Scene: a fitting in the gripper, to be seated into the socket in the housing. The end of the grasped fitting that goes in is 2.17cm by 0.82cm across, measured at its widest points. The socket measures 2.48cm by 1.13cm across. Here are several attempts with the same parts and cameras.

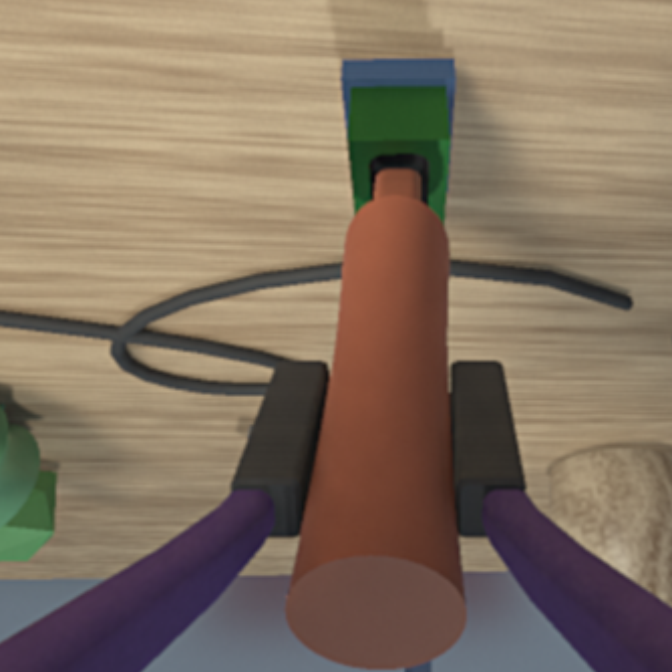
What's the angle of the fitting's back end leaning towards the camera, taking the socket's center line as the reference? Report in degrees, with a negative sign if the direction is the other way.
14
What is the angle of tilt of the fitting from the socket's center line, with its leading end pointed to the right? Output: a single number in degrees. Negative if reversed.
2
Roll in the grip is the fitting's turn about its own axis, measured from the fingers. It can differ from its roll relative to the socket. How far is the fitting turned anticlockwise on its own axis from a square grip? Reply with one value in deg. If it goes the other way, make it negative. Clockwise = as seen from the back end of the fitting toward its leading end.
0
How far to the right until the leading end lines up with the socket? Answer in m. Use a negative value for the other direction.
0.0000
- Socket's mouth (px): [399, 195]

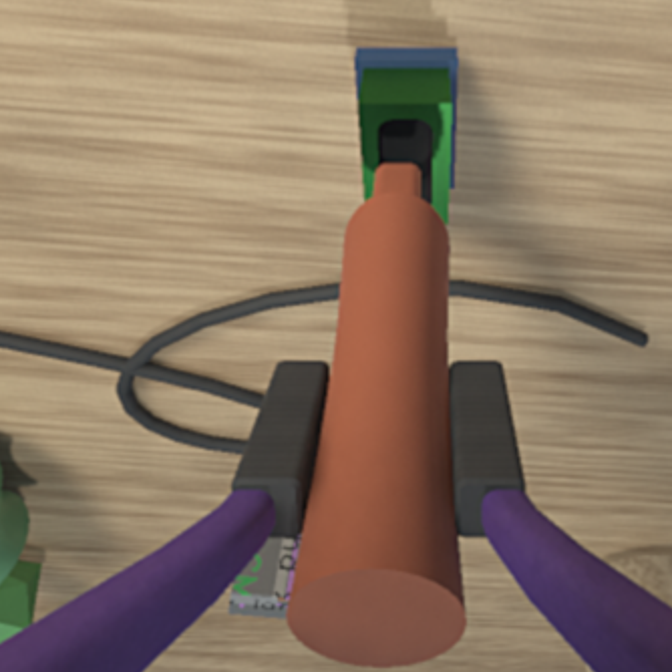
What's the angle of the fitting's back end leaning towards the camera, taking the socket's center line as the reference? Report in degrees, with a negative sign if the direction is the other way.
0
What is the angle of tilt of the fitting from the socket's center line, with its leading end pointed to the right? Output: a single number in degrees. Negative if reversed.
0
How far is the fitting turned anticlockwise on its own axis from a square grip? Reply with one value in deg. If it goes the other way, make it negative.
0
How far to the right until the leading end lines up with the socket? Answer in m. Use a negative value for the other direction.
0.0009
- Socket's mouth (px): [405, 168]

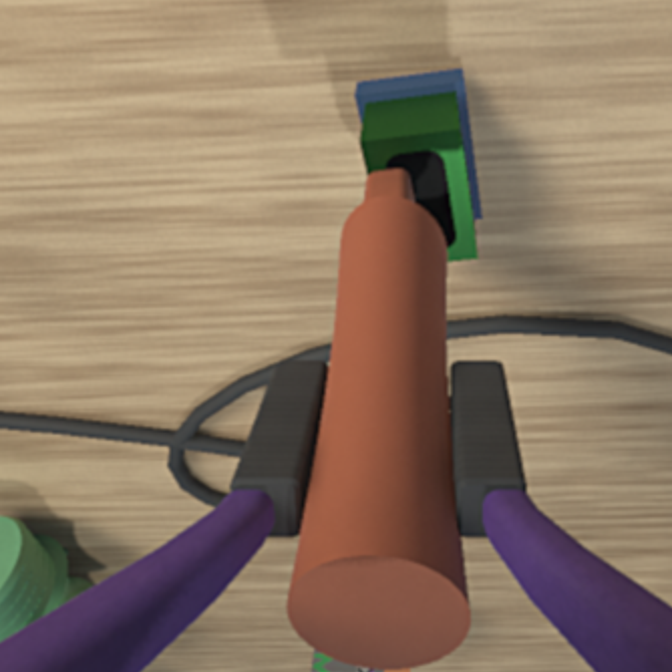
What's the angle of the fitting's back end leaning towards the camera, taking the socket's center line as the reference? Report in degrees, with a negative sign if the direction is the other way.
0
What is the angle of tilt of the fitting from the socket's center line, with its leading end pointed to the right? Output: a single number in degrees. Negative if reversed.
-1
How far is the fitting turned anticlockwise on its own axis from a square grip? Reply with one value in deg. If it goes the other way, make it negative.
8
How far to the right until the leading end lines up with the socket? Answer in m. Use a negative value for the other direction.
0.0051
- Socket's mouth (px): [422, 203]

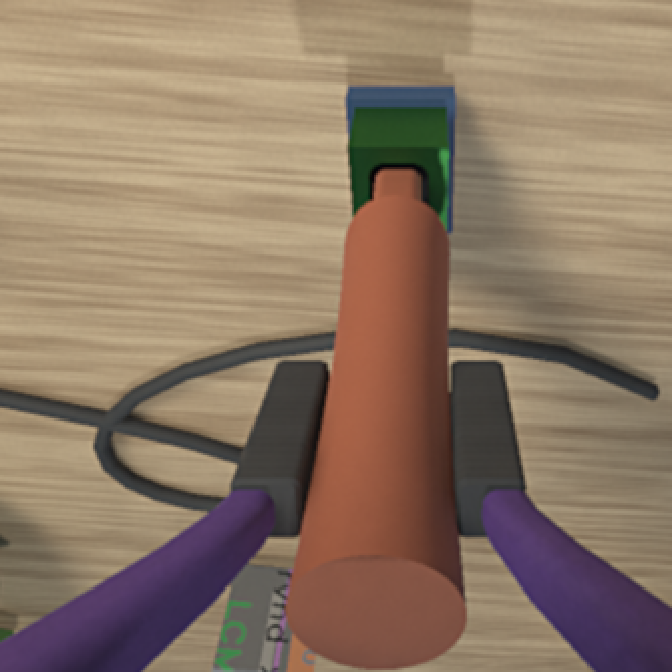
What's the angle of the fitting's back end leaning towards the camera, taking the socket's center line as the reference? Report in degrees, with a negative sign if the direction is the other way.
0
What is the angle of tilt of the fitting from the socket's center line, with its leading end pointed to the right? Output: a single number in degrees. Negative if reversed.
0
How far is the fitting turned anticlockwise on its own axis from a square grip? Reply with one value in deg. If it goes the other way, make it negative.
0
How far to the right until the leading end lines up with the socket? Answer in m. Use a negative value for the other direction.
0.0000
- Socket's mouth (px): [399, 214]

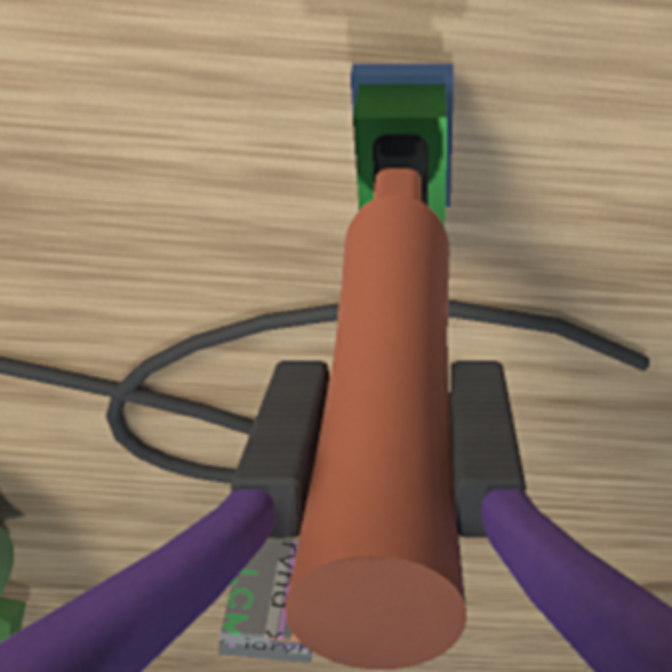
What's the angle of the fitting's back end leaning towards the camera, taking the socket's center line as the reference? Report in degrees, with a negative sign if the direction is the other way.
0
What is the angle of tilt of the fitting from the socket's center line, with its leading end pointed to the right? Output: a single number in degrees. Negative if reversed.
0
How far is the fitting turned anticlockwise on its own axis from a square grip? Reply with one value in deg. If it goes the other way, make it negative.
0
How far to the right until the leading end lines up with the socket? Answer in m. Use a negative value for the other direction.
0.0000
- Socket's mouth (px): [401, 183]

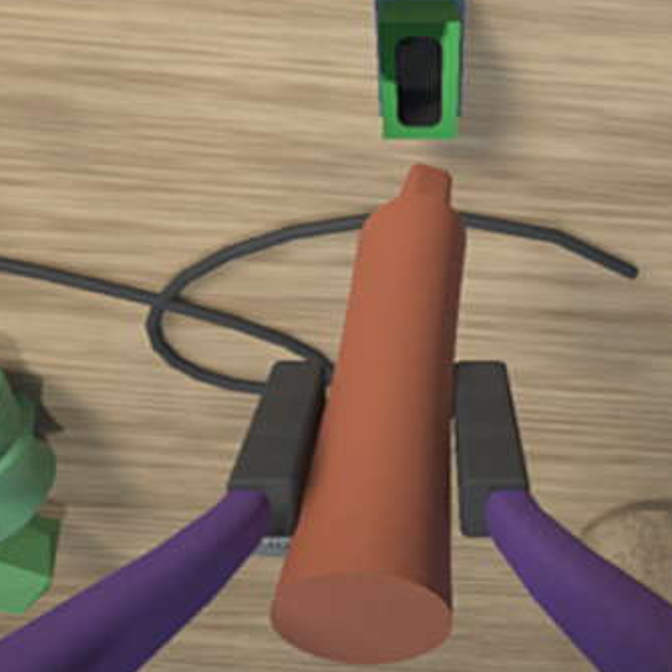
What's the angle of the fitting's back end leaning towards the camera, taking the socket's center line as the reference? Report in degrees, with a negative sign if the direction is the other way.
-3
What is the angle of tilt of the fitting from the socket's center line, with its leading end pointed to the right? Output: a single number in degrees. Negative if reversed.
5
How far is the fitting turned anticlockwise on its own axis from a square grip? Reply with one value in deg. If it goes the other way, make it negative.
-18
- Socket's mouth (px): [419, 84]

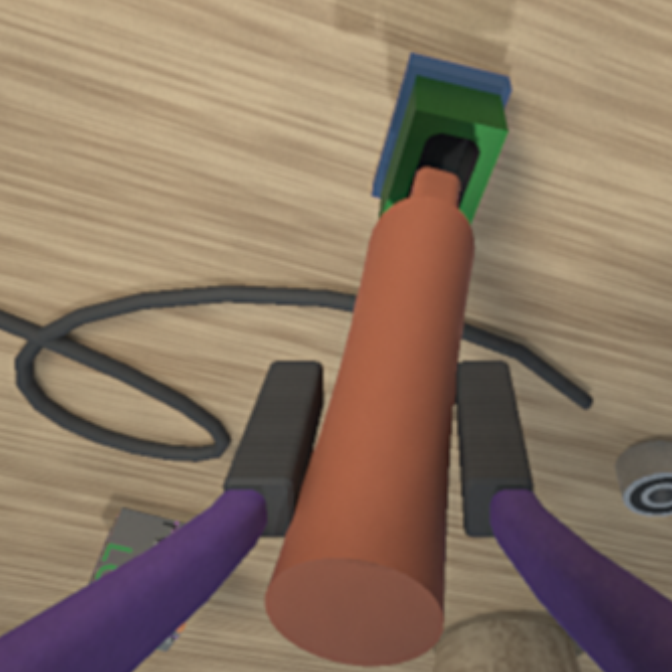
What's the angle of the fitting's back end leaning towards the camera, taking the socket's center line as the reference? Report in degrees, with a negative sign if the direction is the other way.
-1
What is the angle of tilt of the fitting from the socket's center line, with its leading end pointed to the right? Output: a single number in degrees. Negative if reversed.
7
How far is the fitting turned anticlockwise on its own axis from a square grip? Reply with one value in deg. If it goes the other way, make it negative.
-13
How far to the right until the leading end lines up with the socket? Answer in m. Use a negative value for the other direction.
0.0022
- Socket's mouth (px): [439, 185]
